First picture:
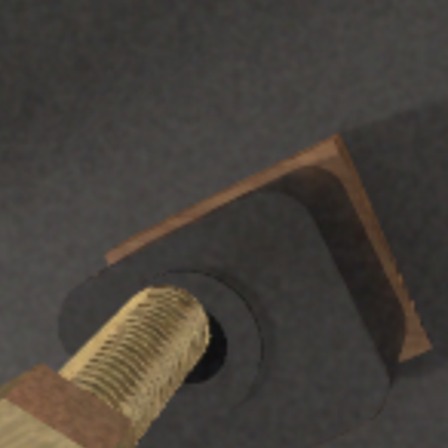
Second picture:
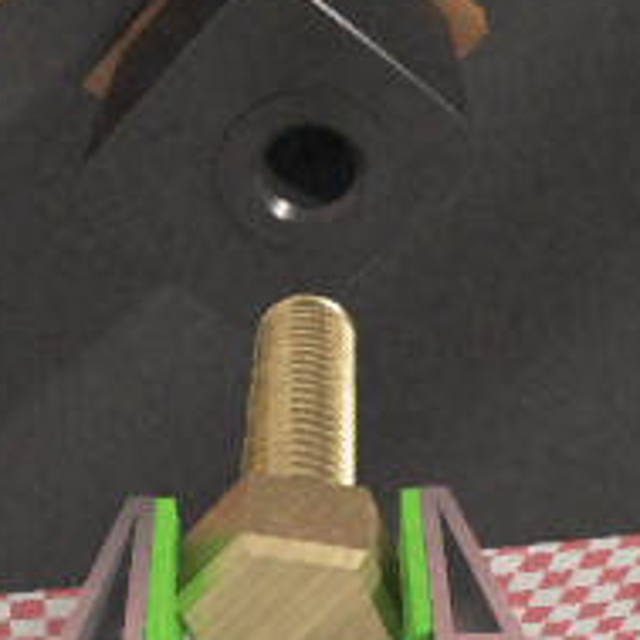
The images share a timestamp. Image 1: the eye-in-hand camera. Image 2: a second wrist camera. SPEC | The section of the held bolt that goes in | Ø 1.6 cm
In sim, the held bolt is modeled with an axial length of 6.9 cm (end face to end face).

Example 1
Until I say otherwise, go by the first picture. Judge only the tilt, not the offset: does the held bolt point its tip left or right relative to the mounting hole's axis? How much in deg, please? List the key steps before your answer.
Tip at [168, 325]
30 mm back along its center line: [112, 389]
If it were straight, that would be at [117, 371]
The difference has a component of 6.8 px left
At about 6.09 px/mm, that's 6.8 / 6.09 = 1.1 mm
Its tail end leans asin(1.1 / 30) = 2° that way, so its tip points right
Answer: Right, 2°
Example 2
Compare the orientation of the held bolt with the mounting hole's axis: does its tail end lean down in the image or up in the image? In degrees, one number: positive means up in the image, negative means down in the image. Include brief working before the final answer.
Tip at [168, 325]
30 mm back along its center line: [112, 389]
If it were straight, that would be at [117, 371]
The difference has a component of 18.4 px down in the image
At about 6.35 px/mm, that's 18.4 / 6.35 = 2.9 mm
Its tail end leans asin(2.9 / 30) = 6° that way, so its tip points up in the image
Answer: -6
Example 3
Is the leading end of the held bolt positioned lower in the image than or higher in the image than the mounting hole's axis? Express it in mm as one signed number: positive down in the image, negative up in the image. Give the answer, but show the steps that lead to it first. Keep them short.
Tip at [168, 325], mounting hole at [186, 347]
Gap along the axis ≈ 30.6 mm
Pushed straight in, it lands at [208, 289]
Its miss has a component of 57.2 px up in the image
Scale that way ≈ 4.82 px/mm
Offset = 57.2 / 4.82 = 11.9 mm
Answer: -11.9
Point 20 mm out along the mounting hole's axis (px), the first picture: [160, 374]
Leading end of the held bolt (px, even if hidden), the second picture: [306, 335]
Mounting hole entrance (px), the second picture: [309, 173]
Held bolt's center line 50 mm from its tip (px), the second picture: [294, 528]
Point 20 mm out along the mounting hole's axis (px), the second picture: [306, 232]
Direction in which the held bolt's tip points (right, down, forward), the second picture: [0.08, -0.64, 0.76]
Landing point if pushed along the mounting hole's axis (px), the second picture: [309, 236]
